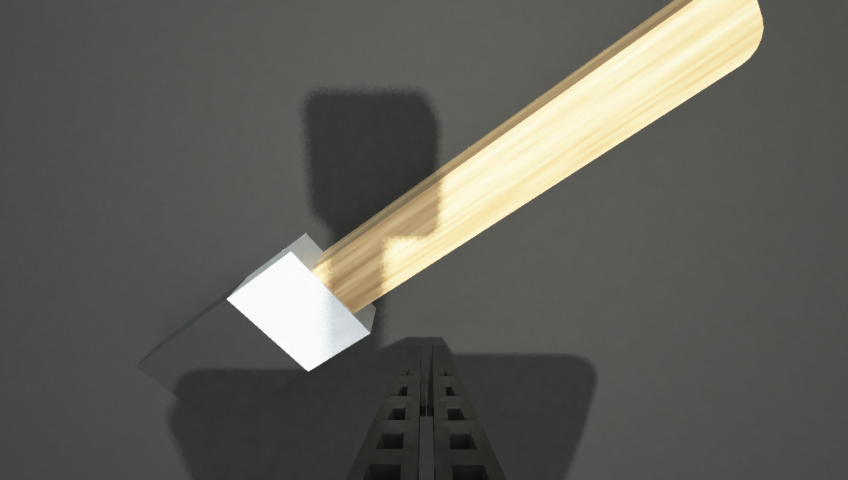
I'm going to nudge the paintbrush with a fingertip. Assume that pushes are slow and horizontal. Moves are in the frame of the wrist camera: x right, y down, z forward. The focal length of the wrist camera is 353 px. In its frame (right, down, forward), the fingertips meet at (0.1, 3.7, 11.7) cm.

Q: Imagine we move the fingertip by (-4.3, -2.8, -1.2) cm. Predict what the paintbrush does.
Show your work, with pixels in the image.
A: The push goes from (426, 350) to (281, 267).
In the image, it goes mostly left.
The center of mass is at (362, 265).
The push's line passes below the center of mass.
Pushing left, below the center of mass, turns it clockwise.
Answer: It slides, and turns clockwise by about 20° (seen from above).
